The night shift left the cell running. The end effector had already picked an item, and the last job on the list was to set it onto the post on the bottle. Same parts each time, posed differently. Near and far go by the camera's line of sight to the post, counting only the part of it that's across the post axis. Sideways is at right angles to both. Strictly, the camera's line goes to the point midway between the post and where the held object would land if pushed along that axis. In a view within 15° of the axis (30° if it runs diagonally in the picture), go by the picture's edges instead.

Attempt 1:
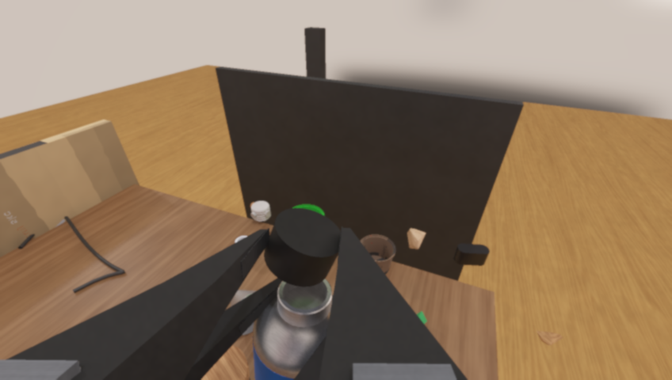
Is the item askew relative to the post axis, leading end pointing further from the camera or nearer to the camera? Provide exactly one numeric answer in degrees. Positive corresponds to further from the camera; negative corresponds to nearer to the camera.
2

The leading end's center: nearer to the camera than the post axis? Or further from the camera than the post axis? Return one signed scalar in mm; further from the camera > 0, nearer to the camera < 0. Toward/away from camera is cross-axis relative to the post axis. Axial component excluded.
6.1

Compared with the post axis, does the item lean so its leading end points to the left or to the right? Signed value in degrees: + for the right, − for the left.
-16

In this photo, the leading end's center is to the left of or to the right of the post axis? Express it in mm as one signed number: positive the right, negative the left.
-5.1
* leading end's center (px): (297, 259)
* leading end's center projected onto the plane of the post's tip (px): (296, 282)

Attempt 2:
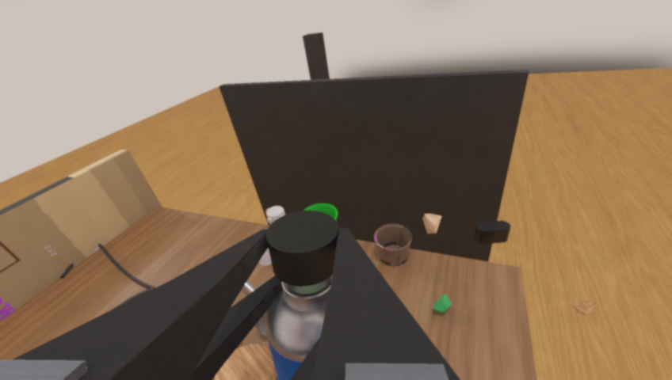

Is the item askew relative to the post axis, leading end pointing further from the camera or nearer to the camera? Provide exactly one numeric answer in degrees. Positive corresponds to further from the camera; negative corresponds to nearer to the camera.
0

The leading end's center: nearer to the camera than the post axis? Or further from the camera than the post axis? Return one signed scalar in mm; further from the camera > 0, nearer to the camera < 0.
0.0

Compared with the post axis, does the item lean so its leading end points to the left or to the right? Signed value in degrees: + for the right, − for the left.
0

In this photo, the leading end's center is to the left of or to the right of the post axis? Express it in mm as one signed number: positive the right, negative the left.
0.0
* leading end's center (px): (306, 261)
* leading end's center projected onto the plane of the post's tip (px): (308, 276)

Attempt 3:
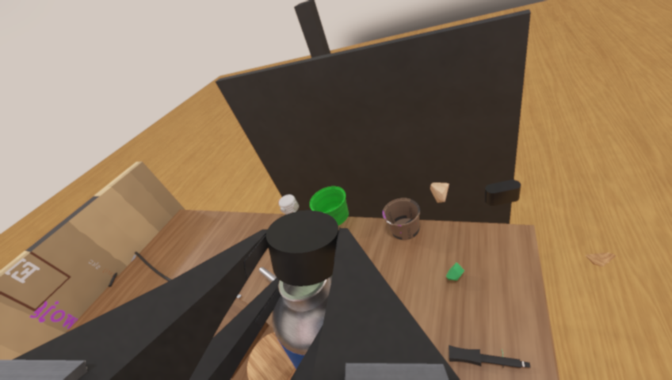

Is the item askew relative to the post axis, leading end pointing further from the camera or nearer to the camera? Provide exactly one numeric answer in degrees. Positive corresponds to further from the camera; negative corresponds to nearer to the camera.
-2

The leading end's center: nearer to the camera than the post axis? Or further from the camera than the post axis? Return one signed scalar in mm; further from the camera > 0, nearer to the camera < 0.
-8.6

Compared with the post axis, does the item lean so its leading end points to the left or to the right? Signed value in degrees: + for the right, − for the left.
-11

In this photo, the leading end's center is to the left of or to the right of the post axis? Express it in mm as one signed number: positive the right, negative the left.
5.7
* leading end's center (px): (306, 261)
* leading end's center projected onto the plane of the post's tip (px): (316, 284)

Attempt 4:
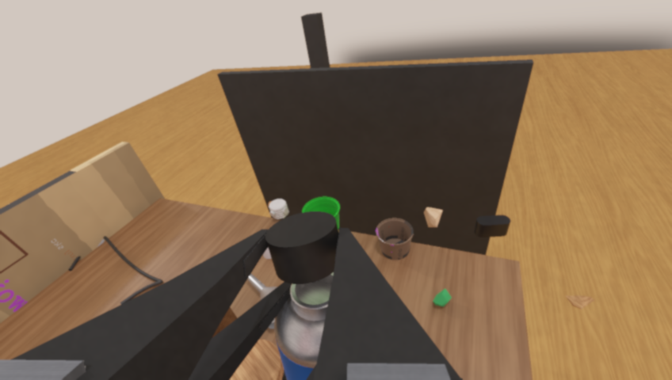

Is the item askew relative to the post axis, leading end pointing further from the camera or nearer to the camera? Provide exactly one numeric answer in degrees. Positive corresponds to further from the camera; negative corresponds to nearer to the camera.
-12

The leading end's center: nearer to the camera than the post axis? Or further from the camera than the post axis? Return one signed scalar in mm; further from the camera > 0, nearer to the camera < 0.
-1.9

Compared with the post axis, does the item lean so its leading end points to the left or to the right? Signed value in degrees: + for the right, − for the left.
5

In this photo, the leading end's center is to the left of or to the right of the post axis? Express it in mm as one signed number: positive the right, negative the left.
-1.7
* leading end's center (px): (309, 261)
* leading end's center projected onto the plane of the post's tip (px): (313, 289)

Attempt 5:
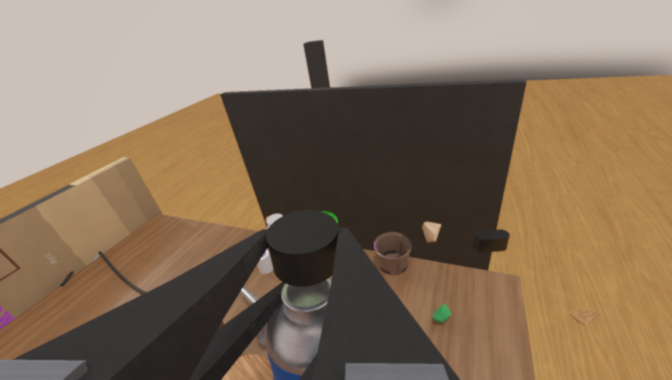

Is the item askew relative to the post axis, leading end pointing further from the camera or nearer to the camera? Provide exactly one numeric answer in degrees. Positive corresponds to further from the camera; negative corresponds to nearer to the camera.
2

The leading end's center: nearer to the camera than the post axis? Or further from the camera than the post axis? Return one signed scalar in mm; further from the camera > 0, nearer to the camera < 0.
1.7

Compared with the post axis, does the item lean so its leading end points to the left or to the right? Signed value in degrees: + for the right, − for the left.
1

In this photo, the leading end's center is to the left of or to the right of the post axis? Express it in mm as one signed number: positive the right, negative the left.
1.3
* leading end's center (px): (307, 261)
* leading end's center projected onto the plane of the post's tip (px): (310, 286)

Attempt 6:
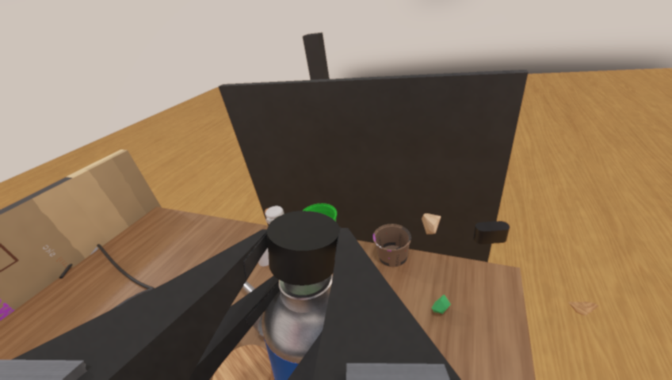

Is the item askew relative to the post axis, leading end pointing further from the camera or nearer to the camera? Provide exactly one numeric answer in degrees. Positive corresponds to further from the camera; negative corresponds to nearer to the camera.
-1

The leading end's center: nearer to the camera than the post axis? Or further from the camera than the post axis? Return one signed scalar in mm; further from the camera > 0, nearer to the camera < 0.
0.1

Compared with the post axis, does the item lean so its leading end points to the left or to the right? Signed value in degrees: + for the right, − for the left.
-6

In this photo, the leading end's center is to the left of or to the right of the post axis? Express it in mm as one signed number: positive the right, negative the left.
0.0
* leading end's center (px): (303, 261)
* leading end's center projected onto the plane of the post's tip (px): (305, 277)

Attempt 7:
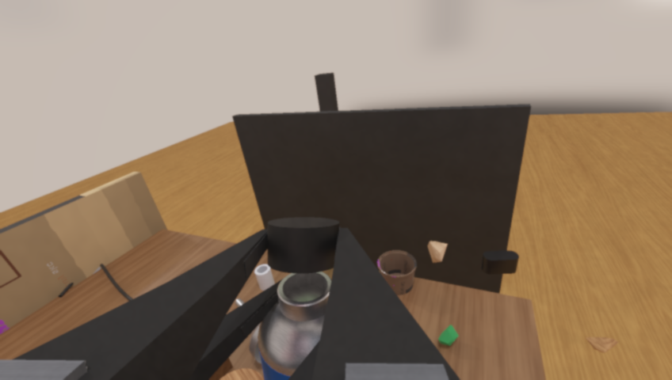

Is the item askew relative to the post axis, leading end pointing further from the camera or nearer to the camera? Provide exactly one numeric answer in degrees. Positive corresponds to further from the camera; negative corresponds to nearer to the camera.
-18

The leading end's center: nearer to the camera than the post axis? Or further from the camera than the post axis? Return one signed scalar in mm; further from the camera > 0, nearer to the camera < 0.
-2.0

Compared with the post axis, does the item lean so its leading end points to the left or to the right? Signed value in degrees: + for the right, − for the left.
-5

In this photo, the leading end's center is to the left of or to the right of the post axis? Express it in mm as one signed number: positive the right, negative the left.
0.2
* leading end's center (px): (303, 262)
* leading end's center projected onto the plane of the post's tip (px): (305, 287)

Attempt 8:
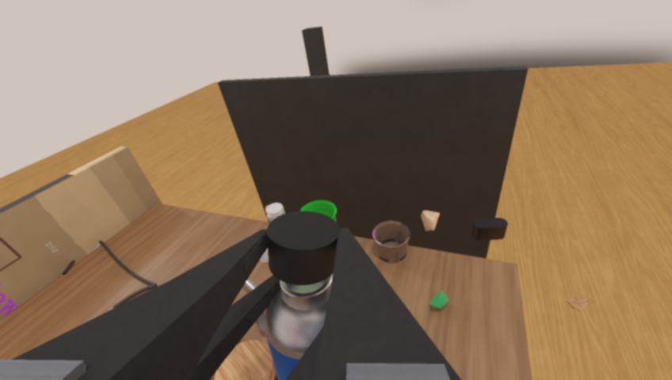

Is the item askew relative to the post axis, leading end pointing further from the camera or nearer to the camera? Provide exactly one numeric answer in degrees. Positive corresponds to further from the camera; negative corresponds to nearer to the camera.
-3

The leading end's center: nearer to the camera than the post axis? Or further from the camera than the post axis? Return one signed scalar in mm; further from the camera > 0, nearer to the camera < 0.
-3.2

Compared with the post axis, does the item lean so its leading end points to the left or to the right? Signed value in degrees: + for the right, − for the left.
-7

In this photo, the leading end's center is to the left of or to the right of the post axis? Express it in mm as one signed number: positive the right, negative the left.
-0.5
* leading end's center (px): (303, 261)
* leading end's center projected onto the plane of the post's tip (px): (305, 280)
